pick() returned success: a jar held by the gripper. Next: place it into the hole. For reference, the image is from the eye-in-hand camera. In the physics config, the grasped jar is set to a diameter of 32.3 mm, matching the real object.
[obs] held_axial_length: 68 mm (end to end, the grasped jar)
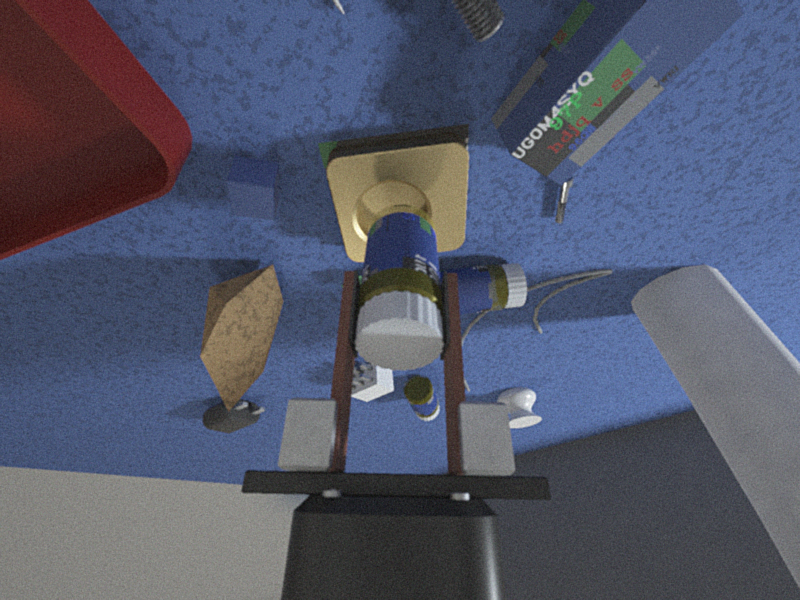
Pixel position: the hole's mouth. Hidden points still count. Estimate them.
(392, 217)

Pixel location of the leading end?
(401, 231)

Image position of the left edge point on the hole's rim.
(356, 223)

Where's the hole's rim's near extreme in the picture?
(387, 184)

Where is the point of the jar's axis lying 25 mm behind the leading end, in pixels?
(401, 265)

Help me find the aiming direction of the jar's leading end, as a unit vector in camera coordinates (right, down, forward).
[0.02, -0.72, 0.69]

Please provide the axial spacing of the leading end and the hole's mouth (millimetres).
19.1

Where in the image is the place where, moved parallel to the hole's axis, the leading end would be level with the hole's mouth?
(398, 210)

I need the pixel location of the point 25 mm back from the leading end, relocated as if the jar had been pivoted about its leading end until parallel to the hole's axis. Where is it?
(407, 264)

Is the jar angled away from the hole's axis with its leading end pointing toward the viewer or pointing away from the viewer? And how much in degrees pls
0°

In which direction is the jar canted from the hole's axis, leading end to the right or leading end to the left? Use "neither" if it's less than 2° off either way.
Right

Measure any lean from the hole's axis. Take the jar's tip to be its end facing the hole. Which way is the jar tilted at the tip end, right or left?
Right

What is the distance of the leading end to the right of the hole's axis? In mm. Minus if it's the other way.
3.7

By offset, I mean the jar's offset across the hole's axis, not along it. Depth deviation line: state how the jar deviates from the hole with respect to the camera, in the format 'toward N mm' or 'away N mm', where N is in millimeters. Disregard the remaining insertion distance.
toward 3.5 mm

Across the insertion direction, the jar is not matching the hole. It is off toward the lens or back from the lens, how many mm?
Toward the lens, 3.5 mm.
